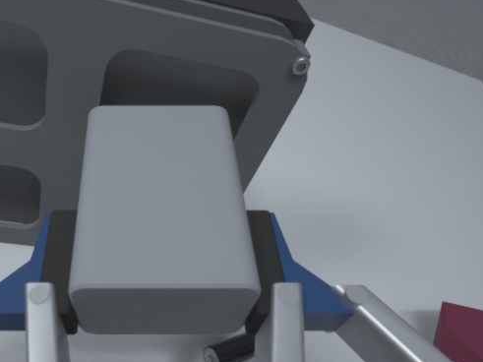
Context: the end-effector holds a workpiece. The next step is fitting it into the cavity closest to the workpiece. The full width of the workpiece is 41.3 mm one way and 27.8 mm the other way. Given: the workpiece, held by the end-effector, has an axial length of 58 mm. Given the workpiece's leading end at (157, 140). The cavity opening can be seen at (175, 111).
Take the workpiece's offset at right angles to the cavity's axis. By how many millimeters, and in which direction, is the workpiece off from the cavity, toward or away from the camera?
2 mm away from the camera
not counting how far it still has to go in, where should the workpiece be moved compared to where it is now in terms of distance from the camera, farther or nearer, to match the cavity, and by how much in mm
nearer, 2 mm
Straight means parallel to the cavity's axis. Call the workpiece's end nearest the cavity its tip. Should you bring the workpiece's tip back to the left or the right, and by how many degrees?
The left, 2.0°
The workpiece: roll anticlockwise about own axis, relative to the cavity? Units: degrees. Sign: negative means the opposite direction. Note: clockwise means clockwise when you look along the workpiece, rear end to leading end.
+12.8
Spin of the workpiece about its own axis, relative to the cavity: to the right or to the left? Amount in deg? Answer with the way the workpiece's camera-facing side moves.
left, 12.8°
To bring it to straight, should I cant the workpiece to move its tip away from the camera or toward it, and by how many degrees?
Tip away from the camera, 5.2°
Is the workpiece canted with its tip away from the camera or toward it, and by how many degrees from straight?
Tip toward the camera, 5.2°
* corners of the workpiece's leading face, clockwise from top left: (89, 106), (227, 106), (214, 169), (97, 169)
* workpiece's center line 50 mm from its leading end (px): (161, 283)
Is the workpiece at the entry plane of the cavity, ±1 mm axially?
no
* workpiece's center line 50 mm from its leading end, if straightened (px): (167, 272)
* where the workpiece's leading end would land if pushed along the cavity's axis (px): (155, 120)
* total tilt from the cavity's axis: 5.6°
